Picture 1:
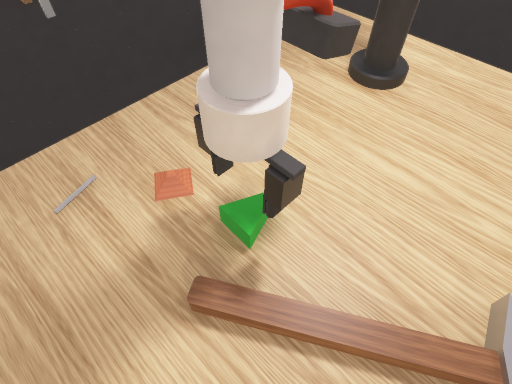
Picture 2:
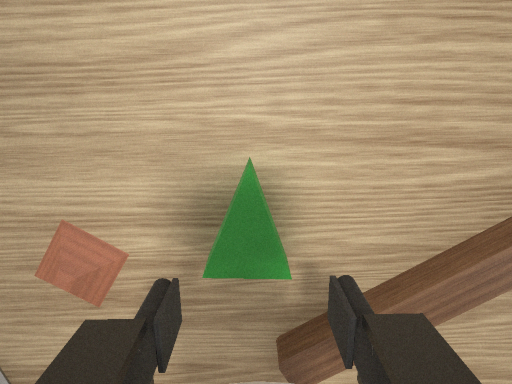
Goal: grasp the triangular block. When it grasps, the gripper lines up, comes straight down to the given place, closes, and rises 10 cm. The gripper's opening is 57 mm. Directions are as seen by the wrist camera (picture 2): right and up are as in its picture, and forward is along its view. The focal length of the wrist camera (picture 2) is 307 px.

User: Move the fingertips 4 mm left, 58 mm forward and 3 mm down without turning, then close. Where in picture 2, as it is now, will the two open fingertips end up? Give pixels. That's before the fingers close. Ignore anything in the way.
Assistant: (198, 269) and (297, 268)

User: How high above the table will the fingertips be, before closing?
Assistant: 12 mm

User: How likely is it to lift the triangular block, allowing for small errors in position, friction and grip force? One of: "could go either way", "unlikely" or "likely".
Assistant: likely

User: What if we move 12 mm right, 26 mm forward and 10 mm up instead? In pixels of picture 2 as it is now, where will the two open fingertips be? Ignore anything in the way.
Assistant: (219, 258) and (340, 256)

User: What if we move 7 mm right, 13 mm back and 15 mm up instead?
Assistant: (192, 268) and (357, 265)

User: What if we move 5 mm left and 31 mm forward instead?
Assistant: (186, 276) and (302, 274)
